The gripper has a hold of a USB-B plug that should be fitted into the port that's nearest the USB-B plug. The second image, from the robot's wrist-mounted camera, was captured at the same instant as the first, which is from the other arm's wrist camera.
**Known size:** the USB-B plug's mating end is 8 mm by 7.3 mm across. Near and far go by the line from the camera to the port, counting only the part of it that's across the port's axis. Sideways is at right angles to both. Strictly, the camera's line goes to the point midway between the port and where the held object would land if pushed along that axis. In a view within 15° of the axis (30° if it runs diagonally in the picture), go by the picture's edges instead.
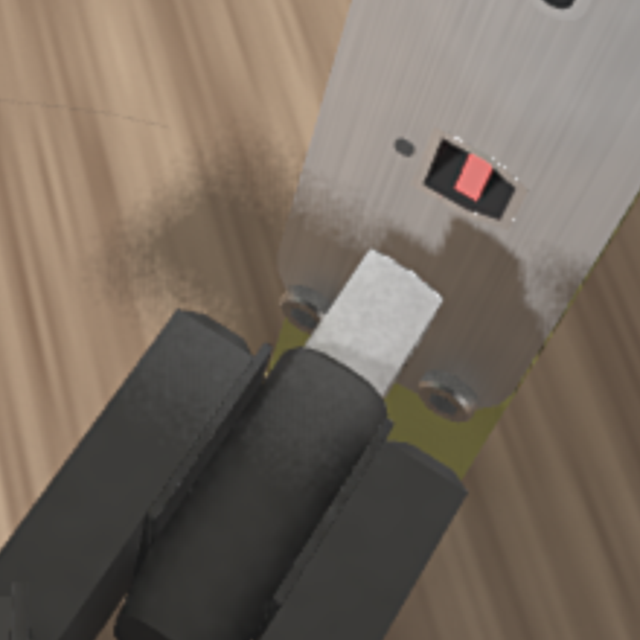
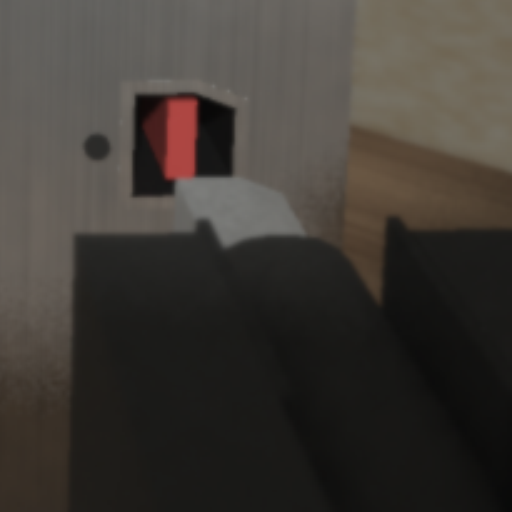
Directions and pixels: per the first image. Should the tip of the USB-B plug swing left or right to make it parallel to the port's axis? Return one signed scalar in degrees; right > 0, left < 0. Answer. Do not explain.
0
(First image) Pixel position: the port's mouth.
[470, 182]
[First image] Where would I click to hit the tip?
[400, 289]
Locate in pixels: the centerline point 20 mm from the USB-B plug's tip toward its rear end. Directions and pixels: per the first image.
[284, 467]
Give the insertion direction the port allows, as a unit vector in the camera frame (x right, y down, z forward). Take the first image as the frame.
[0.57, -0.66, 0.48]
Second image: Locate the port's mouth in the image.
[183, 144]
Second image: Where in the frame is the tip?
[226, 230]
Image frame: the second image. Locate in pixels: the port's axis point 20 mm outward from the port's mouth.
[250, 280]
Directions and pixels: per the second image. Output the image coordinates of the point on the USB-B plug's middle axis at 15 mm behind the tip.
[287, 354]
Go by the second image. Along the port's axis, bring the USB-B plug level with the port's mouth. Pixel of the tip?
[183, 144]
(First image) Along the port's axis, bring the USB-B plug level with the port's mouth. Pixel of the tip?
[470, 182]
